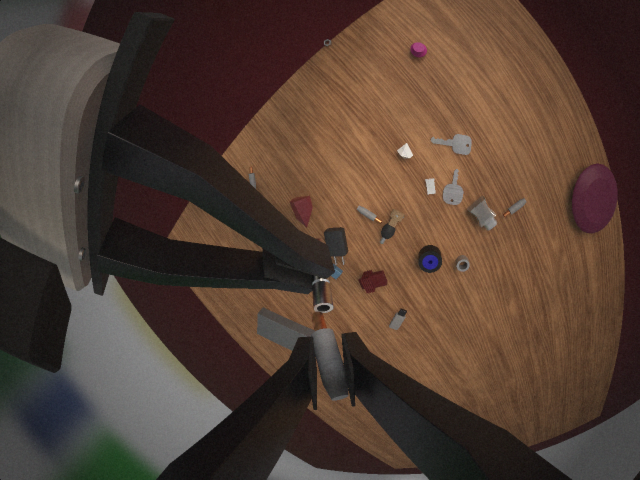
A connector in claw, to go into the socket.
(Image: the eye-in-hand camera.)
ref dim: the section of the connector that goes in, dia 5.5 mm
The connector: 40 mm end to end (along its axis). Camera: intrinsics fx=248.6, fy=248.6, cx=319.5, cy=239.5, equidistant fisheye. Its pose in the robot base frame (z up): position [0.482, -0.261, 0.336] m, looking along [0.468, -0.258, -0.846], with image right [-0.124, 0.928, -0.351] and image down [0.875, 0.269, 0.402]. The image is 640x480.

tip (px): (316, 313)
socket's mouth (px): (323, 308)
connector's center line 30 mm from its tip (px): (333, 374)
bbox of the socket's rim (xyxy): [316, 304, 330, 311]
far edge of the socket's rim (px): (323, 311)
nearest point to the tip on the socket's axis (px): (323, 310)
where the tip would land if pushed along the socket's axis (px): (316, 311)
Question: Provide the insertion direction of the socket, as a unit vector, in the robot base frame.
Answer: [-0.24, -0.44, -0.87]
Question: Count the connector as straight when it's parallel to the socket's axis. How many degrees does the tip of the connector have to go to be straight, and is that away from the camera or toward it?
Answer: 3°, toward the camera
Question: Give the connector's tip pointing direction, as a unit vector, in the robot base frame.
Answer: [-0.17, -0.57, -0.81]
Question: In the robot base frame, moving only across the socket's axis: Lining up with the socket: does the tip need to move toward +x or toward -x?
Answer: -x
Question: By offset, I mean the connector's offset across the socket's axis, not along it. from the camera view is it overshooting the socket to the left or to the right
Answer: to the left
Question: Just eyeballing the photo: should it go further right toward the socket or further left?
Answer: It should go further right.
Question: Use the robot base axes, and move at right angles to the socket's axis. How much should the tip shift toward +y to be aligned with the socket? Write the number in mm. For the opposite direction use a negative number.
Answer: 3
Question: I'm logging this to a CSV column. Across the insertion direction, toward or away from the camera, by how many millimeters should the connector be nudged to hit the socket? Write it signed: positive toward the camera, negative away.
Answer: 3
